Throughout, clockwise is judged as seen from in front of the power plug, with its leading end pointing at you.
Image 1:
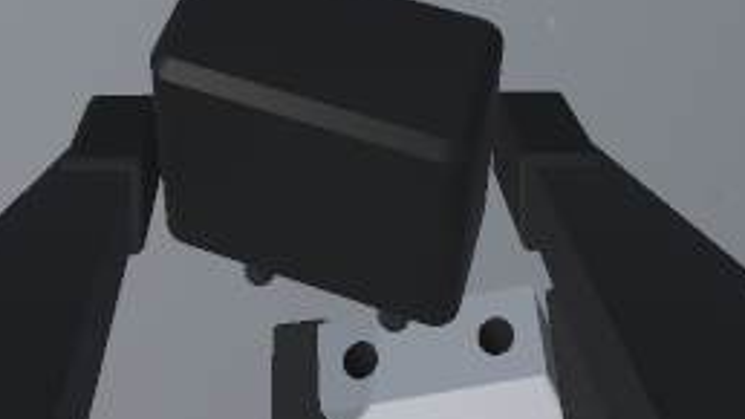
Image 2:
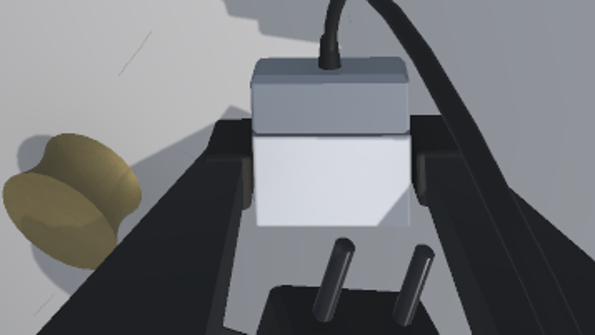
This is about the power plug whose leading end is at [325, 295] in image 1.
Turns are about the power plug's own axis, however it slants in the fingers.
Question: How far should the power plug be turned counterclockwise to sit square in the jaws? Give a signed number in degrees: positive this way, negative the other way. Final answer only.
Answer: -20
